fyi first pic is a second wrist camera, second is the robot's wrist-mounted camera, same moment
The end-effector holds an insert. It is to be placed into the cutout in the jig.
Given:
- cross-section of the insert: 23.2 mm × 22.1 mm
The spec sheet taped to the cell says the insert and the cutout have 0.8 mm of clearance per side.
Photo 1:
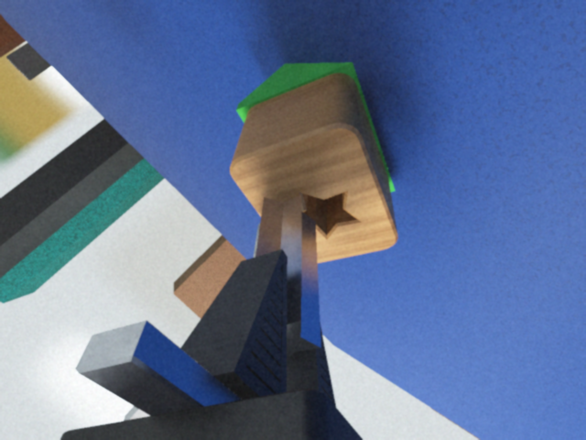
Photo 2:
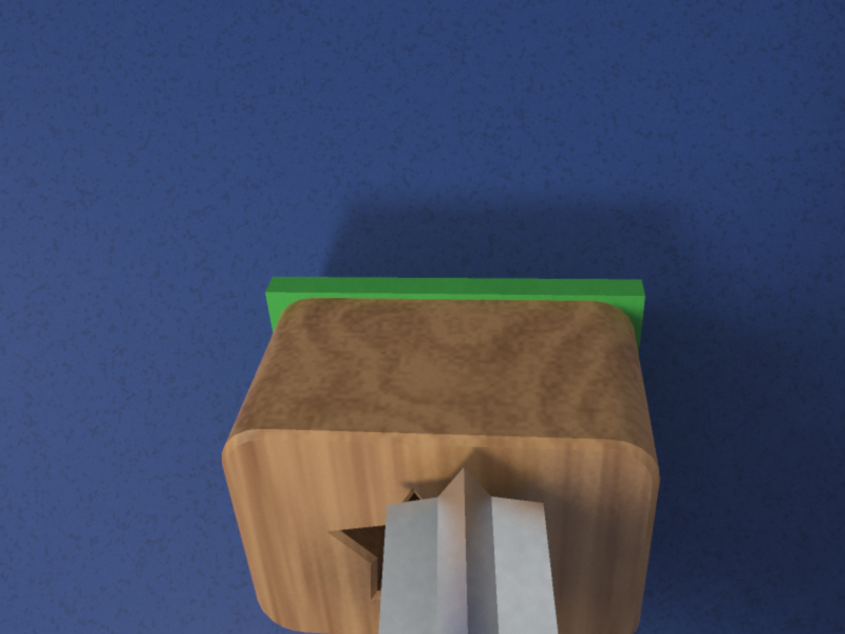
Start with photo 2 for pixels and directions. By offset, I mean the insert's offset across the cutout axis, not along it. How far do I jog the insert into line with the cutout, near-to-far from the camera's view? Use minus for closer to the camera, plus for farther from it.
+14.2 mm

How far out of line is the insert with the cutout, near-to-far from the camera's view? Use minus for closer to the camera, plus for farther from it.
-14.2 mm

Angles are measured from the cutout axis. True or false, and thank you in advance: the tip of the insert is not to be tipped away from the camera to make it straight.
False

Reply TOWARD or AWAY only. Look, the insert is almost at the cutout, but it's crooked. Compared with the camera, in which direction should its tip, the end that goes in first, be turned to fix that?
AWAY

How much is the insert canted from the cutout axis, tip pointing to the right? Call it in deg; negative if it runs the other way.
-5.1

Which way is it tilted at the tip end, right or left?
left
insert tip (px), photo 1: [285, 216]
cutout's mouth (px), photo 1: [325, 214]
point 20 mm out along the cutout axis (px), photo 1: [324, 254]
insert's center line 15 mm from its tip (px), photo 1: [284, 242]
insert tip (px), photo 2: [465, 519]
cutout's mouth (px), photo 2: [418, 555]
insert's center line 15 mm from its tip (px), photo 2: [467, 610]
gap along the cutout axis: 3.7 mm
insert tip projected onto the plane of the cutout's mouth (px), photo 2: [466, 501]
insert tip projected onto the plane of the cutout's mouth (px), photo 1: [286, 209]
